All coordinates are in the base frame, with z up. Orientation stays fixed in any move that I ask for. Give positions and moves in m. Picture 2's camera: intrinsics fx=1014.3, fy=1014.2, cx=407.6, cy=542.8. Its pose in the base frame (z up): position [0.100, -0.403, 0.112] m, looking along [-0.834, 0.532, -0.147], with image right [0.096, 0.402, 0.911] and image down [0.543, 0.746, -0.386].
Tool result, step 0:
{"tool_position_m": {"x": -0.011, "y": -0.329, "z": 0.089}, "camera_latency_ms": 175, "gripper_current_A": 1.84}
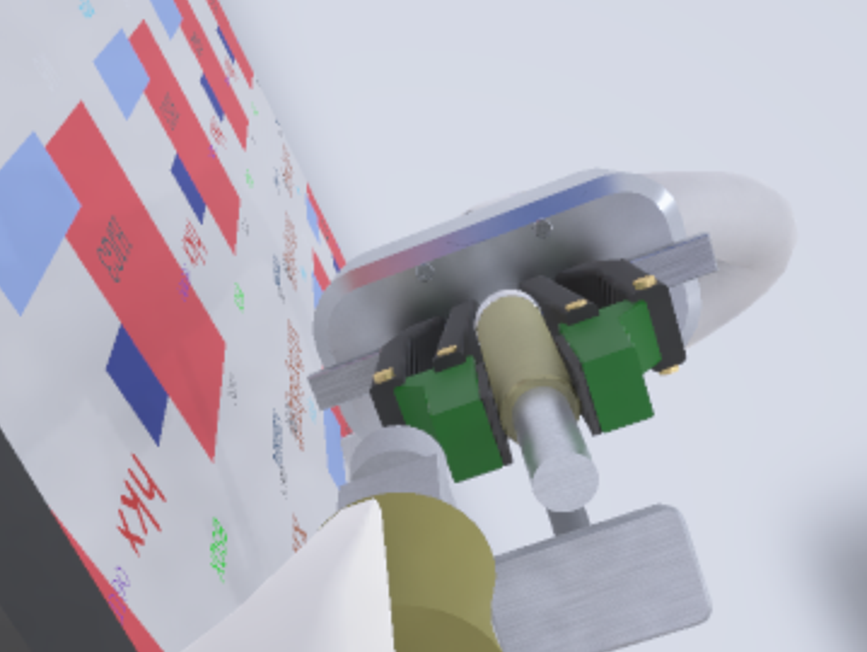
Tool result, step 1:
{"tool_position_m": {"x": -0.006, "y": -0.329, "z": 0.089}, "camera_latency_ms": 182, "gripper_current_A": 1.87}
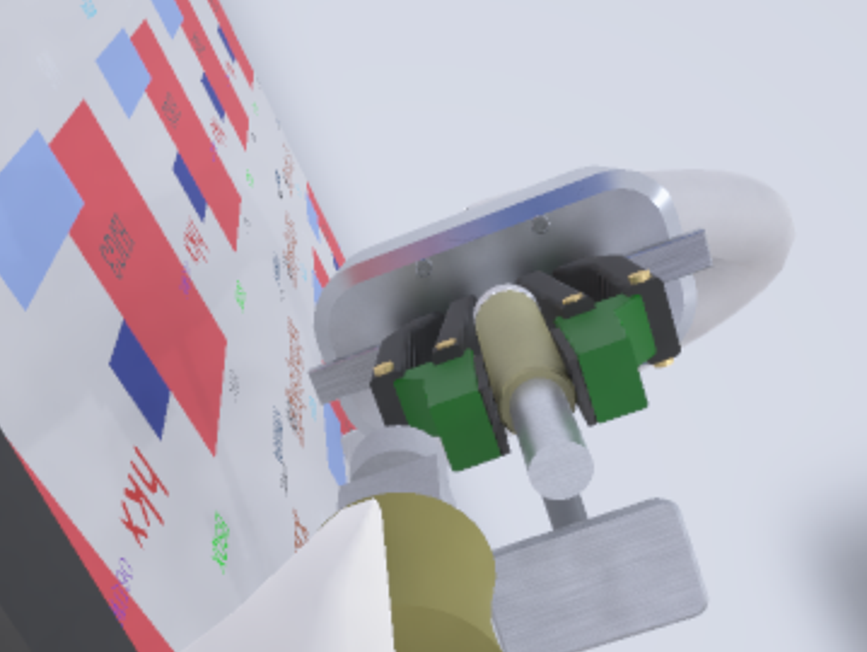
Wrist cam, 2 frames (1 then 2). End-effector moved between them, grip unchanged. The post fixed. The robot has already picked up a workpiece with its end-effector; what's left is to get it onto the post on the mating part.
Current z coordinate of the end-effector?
0.089 m
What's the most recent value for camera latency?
182 ms
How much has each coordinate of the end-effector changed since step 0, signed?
{"x": 0.005, "y": 0.000, "z": 0.000}
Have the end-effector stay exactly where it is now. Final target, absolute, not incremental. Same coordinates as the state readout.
{"x": -0.006, "y": -0.329, "z": 0.089}
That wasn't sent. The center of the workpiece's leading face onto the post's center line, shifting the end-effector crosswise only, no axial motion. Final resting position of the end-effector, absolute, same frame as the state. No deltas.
{"x": -0.004, "y": -0.314, "z": 0.113}
